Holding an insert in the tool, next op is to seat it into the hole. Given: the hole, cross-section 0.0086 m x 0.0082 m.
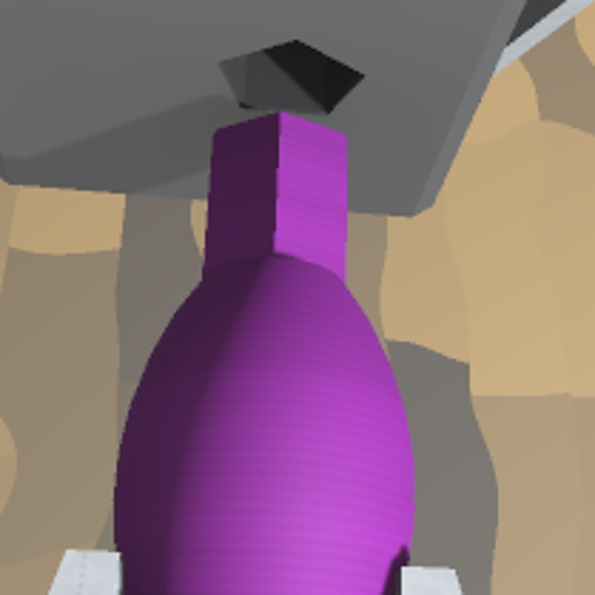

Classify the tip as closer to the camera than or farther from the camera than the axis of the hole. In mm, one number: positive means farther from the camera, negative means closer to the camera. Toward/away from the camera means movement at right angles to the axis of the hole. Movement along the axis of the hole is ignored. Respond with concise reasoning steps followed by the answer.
Tip at (280, 140), hole at (289, 81)
Gap along the axis ≈ 2.4 mm
Pushed straight in, it lands at (282, 107)
Its miss has a component of 26.2 px farther from the camera
Scale that way ≈ 8.11 px/mm
Offset = 26.2 / 8.11 = 3.2 mm
Answer: +3.2
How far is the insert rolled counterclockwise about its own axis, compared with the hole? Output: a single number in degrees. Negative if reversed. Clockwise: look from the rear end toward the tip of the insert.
+5
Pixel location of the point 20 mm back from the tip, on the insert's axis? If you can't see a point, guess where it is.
(265, 480)
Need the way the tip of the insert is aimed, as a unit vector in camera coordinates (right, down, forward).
[0.03, -0.85, 0.53]
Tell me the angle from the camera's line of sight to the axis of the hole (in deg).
59 degrees
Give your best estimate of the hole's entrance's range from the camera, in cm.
7.2 cm
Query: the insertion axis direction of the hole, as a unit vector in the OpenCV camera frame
[0.04, -0.81, 0.58]
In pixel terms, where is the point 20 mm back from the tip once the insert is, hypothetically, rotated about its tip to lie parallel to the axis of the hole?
(261, 475)
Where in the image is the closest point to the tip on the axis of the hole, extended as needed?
(287, 115)
